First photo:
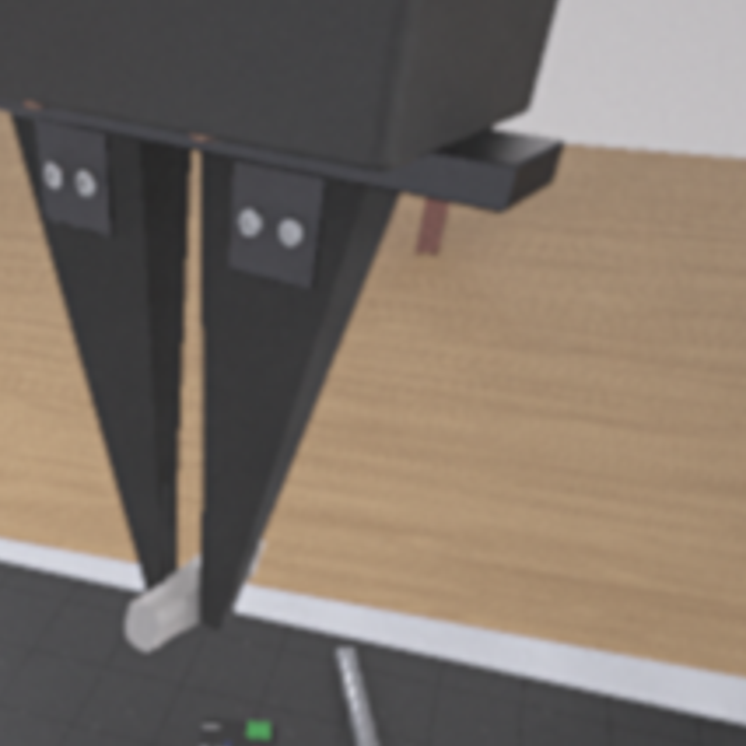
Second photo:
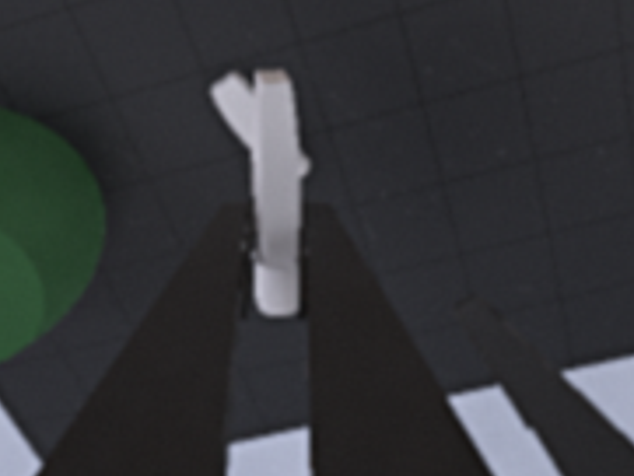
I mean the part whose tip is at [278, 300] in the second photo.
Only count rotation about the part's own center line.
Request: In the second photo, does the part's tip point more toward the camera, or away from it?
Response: Away
